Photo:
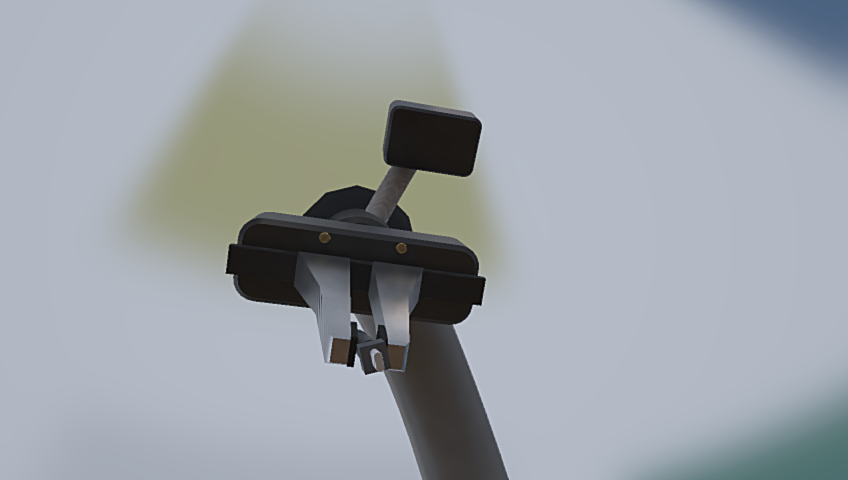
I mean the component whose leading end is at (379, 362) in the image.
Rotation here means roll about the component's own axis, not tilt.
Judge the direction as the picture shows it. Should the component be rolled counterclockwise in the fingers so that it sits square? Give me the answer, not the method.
no

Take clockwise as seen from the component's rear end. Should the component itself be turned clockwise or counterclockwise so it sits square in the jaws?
counterclockwise

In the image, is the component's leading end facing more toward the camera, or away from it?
toward

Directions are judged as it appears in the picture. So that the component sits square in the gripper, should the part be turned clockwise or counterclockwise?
clockwise
